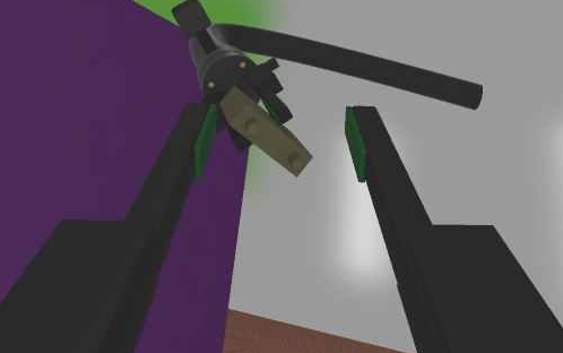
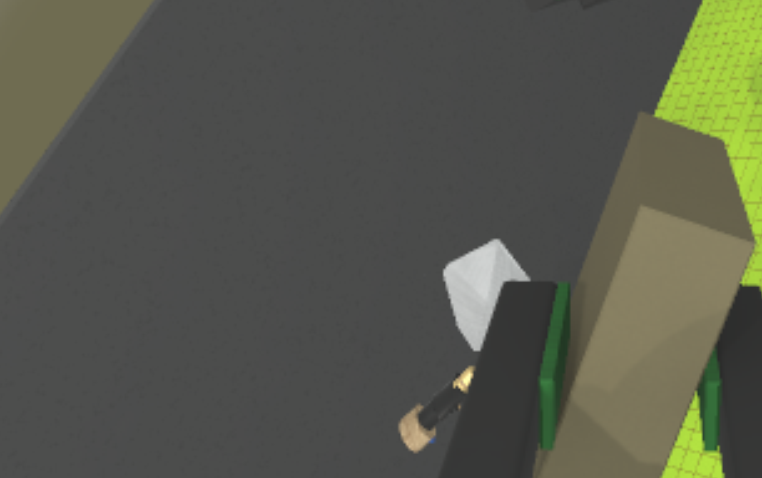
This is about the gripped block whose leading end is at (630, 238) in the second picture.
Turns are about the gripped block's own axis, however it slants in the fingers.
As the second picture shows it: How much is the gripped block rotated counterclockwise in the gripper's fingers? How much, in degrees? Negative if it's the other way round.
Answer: -18.5
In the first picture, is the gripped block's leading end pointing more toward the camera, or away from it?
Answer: toward
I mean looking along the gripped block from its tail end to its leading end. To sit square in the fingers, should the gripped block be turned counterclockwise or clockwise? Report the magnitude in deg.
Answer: counterclockwise, 18.5 deg
